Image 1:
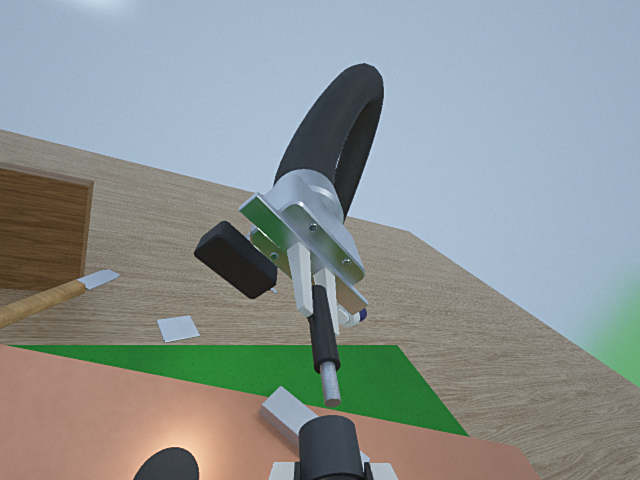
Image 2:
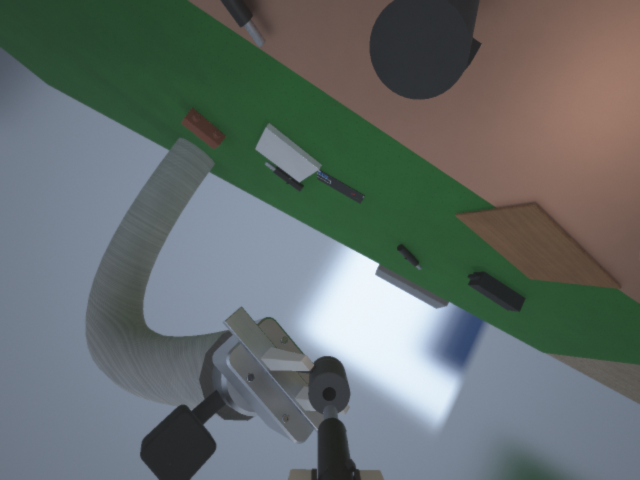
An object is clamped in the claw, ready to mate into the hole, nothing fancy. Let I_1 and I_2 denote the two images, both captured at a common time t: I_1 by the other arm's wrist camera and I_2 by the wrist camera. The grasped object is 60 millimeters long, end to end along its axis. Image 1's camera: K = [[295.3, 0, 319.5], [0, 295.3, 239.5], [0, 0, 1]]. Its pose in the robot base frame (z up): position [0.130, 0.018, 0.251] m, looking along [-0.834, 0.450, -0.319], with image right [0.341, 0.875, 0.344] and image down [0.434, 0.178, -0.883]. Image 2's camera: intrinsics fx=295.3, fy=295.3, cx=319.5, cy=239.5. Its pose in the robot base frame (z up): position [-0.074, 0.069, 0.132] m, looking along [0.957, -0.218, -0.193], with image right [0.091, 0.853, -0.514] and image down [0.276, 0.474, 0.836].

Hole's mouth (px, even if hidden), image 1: [326, 430]
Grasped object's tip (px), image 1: [332, 403]
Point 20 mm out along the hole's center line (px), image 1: [321, 376]
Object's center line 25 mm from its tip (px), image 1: [324, 345]
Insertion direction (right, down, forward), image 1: [0.10, 0.51, -0.85]
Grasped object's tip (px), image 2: [330, 411]
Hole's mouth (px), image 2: [329, 394]
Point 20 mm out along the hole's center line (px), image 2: [331, 418]
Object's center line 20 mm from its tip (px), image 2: [332, 440]
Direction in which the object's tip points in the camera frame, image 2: [-0.01, 0.06, 1.00]
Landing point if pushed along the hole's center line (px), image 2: [329, 402]
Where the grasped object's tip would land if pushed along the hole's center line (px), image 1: [335, 425]

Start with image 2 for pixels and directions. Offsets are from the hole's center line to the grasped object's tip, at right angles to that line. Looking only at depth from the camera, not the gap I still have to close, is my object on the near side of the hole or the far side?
It's on the far side.

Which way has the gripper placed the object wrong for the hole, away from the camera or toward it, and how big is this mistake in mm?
Away from the camera, 3.8 mm.

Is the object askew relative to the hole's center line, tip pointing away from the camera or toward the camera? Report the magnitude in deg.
Away, 1°

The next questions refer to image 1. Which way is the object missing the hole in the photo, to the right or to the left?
It's missing it to the right.

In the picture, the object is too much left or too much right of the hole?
Too much right
